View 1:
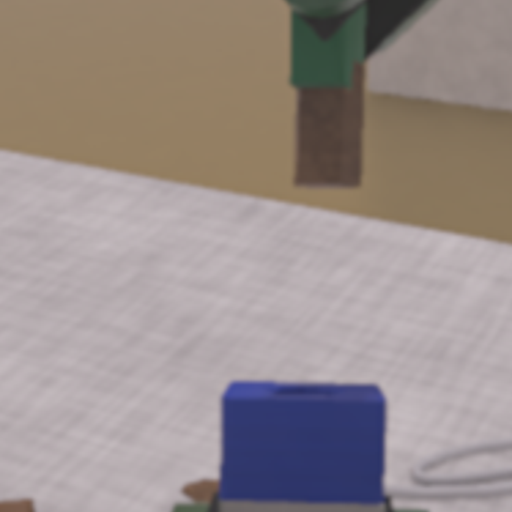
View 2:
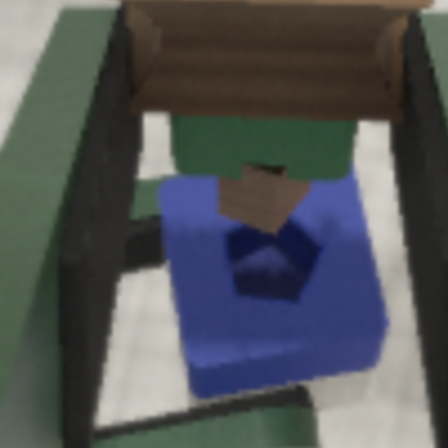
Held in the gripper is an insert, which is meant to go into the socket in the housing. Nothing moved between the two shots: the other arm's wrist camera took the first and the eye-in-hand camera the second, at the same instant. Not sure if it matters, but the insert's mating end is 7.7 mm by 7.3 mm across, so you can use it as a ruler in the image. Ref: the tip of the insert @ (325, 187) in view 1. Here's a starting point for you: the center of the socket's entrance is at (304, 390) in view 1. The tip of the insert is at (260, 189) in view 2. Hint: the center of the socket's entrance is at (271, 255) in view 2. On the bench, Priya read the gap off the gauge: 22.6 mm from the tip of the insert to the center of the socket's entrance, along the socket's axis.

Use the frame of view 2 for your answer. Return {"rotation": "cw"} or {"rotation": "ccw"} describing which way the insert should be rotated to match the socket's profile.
{"rotation": "ccw"}

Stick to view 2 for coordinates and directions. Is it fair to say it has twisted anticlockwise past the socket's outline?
No
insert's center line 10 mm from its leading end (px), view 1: (327, 92)
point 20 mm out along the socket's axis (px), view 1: (308, 211)
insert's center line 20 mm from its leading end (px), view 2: (264, 89)
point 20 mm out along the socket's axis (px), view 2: (277, 176)
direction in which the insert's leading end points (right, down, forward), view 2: [0.01, 0.48, 0.87]
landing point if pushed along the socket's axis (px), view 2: (256, 277)
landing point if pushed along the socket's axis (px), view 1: (319, 392)
